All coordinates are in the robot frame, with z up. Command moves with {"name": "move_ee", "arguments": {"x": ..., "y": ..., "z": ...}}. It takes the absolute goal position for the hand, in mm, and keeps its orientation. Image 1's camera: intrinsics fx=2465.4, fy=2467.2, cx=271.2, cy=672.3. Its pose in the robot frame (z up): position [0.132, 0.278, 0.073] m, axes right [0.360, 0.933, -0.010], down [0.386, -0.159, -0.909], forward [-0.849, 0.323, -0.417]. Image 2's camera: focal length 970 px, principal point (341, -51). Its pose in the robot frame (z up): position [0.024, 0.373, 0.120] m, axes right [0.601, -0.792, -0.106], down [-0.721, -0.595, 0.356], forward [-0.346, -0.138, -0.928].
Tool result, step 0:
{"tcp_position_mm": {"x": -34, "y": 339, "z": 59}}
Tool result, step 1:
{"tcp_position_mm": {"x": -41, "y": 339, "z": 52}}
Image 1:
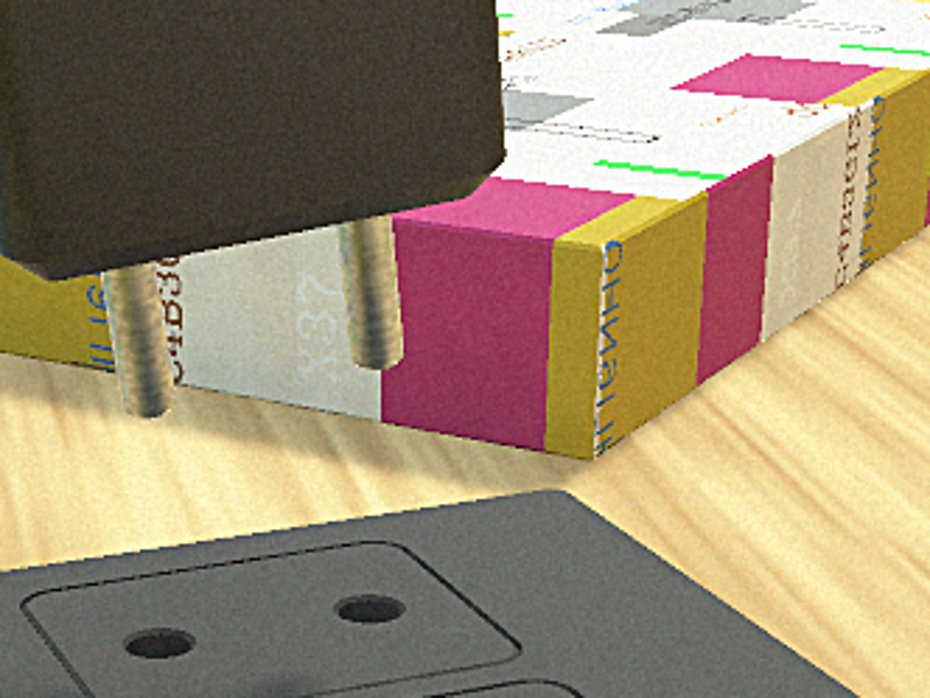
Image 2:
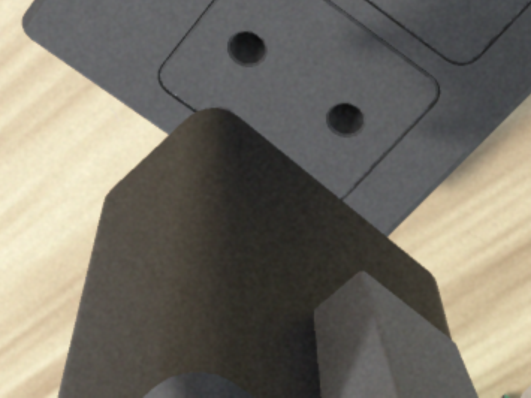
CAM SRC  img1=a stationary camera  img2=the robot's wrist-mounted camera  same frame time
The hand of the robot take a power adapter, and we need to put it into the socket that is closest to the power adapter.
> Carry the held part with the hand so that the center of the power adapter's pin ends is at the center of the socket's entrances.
{"name": "move_ee", "arguments": {"x": -41, "y": 339, "z": 31}}
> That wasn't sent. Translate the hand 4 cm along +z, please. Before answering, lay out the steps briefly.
Now at {"x": -41, "y": 339, "z": 52}
Move by {"x": 0, "y": 0, "z": 40}
x: -41 + 0 = -41
y: 339 + 0 = 339
z: 52 + 40 = 92
Answer: {"name": "move_ee", "arguments": {"x": -41, "y": 339, "z": 92}}
